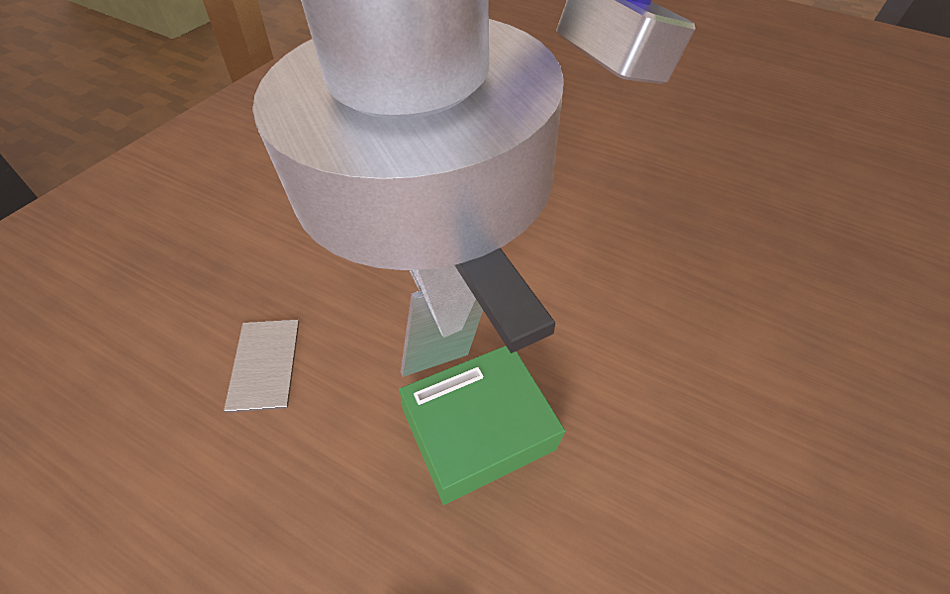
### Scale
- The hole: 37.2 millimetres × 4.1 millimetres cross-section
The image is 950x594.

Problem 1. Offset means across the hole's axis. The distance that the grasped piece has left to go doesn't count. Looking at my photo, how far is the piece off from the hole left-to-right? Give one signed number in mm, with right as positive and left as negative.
-7.4 mm
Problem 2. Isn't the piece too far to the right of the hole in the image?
No
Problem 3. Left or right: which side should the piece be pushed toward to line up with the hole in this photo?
right
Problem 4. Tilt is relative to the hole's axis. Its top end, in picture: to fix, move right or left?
left
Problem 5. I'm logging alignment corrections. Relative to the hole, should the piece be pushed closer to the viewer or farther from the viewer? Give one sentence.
It should be pushed farther from the viewer.
